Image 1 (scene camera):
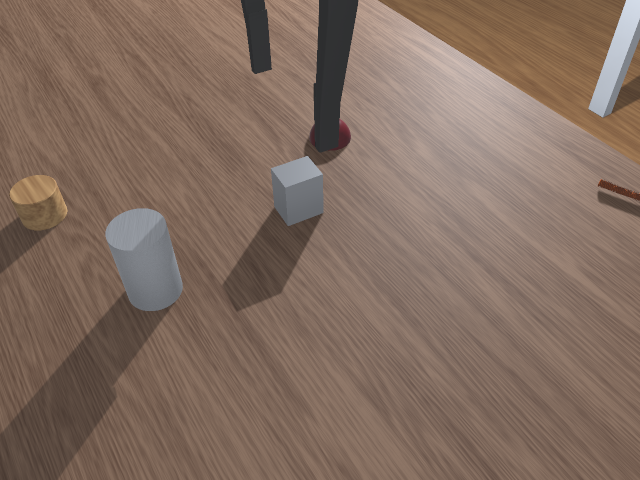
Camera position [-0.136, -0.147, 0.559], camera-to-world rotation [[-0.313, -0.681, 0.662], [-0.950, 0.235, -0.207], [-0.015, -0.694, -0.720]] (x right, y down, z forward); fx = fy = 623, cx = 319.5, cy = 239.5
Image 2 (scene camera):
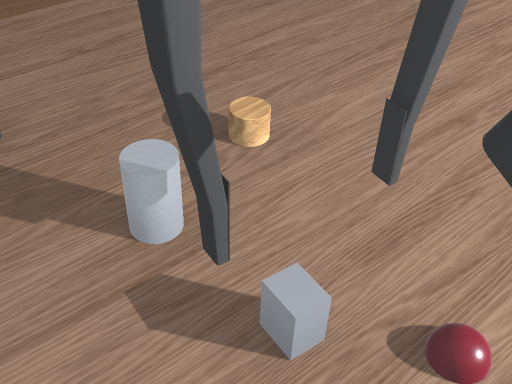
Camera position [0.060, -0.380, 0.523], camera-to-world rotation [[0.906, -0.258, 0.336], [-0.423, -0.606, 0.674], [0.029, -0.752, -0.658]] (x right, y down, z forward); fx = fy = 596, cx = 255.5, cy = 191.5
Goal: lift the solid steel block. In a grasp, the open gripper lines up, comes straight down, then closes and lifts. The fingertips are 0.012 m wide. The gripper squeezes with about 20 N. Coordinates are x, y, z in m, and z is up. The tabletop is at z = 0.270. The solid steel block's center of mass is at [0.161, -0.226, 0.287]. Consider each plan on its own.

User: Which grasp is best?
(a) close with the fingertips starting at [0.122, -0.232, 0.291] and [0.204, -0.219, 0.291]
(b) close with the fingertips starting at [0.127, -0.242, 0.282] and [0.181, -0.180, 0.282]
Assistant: (a)
